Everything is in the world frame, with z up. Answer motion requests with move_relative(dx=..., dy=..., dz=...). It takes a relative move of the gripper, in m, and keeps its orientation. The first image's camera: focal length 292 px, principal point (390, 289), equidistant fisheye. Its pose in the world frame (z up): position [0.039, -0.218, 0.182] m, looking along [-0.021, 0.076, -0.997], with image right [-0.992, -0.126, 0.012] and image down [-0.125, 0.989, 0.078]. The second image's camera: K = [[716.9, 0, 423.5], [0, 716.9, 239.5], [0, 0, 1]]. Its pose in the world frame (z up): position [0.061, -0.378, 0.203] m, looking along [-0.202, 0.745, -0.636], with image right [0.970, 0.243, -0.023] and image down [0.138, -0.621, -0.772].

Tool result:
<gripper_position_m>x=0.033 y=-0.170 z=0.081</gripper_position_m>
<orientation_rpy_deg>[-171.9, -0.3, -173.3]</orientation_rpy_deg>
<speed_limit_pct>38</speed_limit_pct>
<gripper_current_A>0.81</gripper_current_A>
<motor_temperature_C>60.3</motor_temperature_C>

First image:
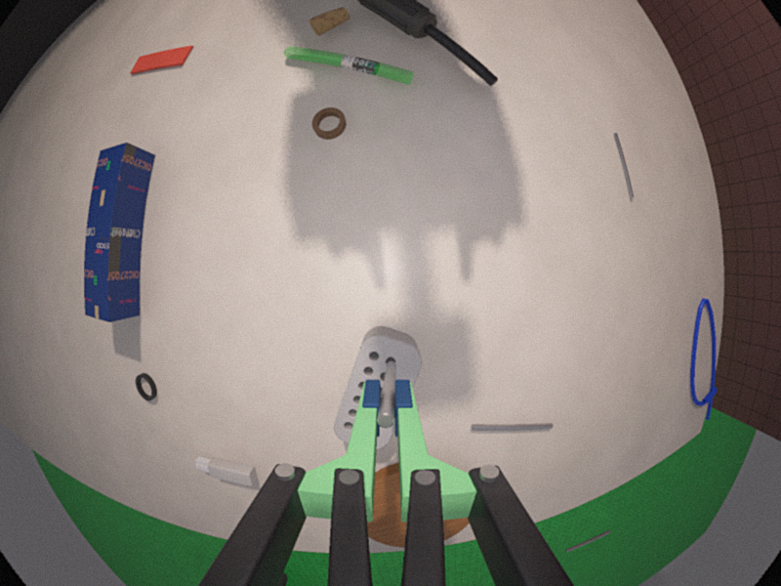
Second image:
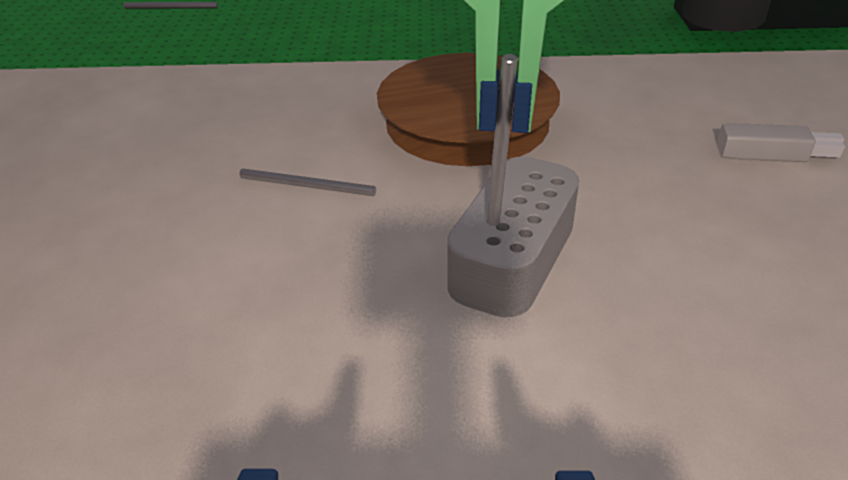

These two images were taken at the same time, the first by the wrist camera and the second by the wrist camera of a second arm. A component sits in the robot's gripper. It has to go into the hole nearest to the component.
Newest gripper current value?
0.81 A

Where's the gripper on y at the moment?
-0.170 m
